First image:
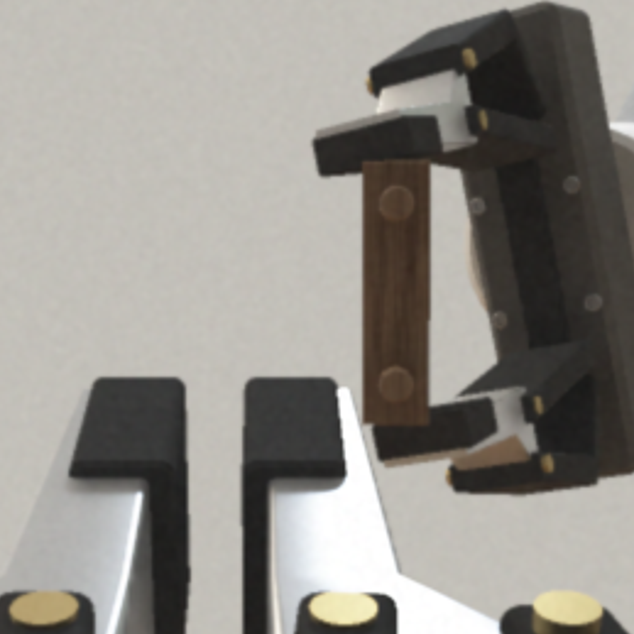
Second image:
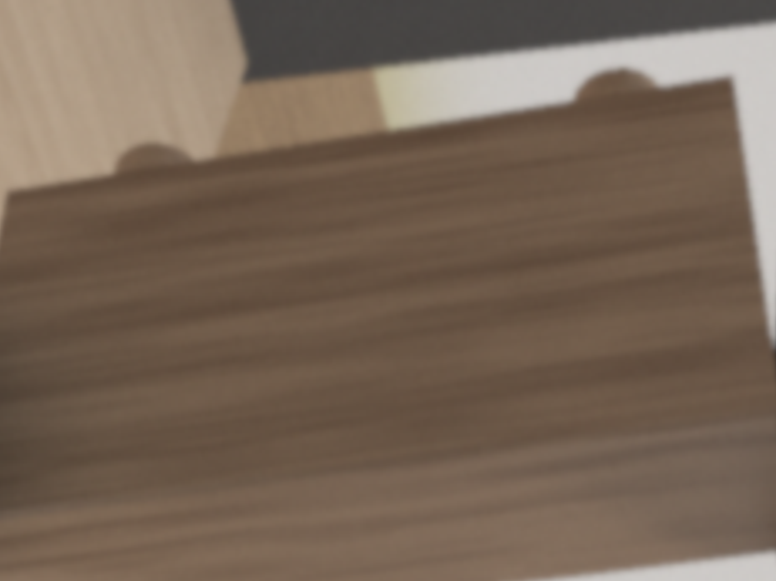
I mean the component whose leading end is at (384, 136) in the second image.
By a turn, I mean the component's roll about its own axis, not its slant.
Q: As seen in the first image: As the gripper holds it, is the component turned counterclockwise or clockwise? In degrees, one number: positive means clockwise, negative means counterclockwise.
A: +12
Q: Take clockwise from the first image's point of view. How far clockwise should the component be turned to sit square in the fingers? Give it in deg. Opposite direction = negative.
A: -12
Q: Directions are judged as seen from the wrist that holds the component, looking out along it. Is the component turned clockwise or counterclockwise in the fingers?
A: Counterclockwise
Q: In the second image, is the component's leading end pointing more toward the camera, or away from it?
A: Away
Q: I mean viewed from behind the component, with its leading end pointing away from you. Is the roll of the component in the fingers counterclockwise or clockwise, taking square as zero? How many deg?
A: 12° counterclockwise
